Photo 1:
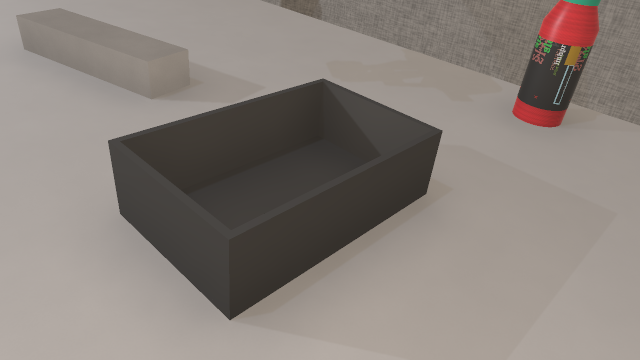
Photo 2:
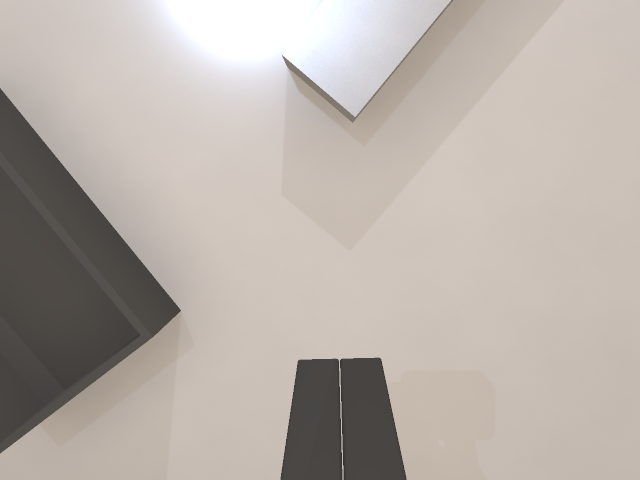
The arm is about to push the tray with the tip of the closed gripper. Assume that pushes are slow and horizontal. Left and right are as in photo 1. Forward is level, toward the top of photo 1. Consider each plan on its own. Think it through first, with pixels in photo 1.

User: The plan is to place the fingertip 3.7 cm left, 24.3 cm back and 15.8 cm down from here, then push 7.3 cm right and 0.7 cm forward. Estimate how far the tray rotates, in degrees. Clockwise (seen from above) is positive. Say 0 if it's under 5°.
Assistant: Center of mass: (287, 180)
Path: (122, 272) to (299, 272)
Looking along the push, its line passes 7.3 cm right of the center of mass.
Pushing on the right turns it counterclockwise.
Answer: -32

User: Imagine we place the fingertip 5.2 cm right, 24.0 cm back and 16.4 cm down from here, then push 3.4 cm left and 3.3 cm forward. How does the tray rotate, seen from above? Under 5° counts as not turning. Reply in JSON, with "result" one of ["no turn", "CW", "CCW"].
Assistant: Center of mass: (287, 180)
Path: (336, 291) to (265, 236)
Looking along the push, its line passes 3.6 cm left of the center of mass.
Pushing on the left turns it clockwise.
Answer: {"result": "CW"}

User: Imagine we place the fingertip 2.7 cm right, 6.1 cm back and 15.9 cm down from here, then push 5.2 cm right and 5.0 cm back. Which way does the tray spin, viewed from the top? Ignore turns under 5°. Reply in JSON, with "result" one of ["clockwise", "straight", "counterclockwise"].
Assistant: Center of mass: (287, 180)
Path: (296, 106) to (371, 144)
Looking along the push, its line passes 7.4 cm left of the center of mass.
Pushing on the left turns it clockwise.
Answer: {"result": "clockwise"}
